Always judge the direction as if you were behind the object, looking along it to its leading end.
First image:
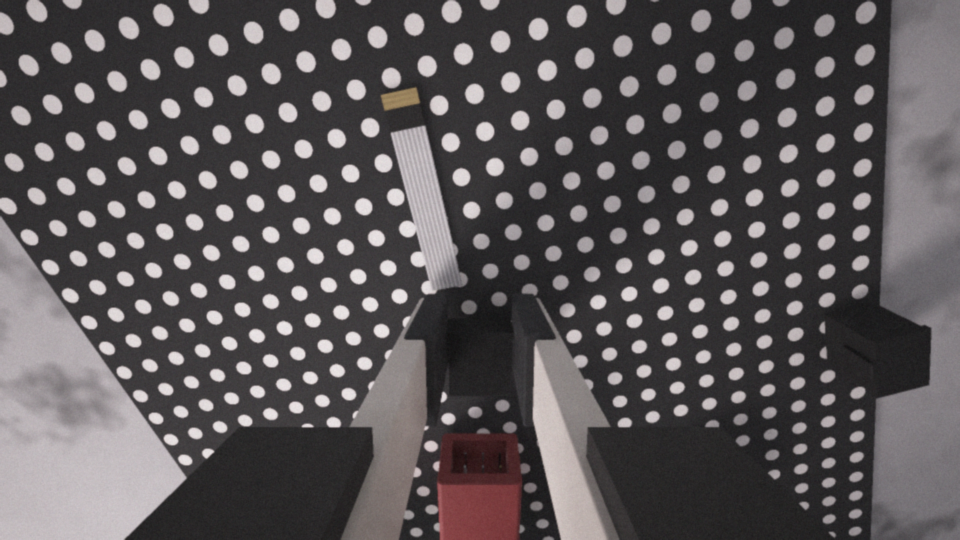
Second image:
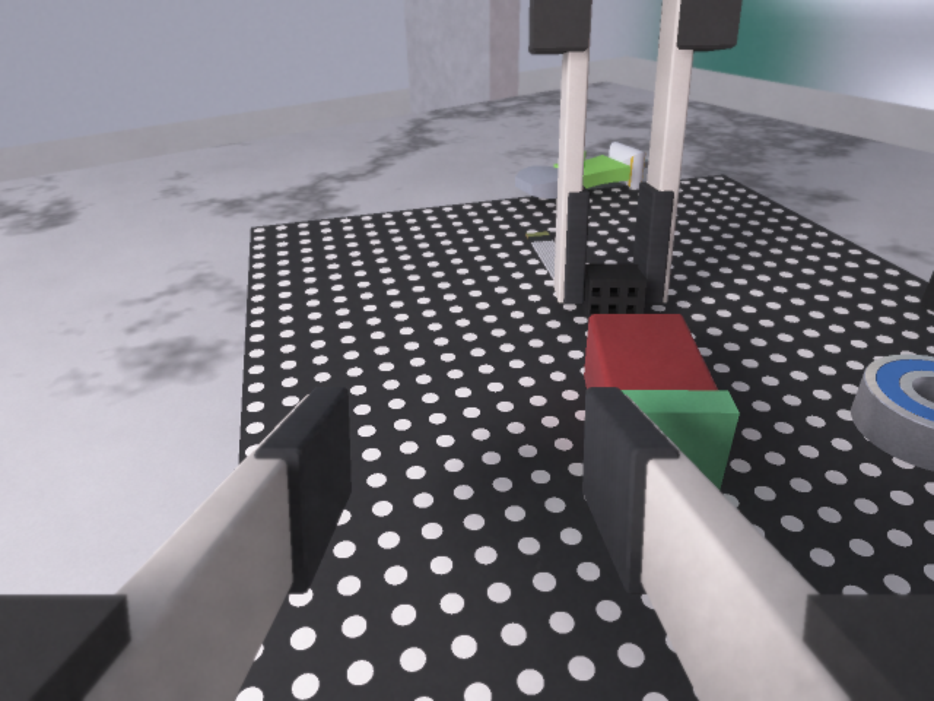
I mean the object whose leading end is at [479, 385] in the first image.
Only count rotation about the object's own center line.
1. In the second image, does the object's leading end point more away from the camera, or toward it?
Toward
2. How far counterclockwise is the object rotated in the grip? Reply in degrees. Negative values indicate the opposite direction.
1
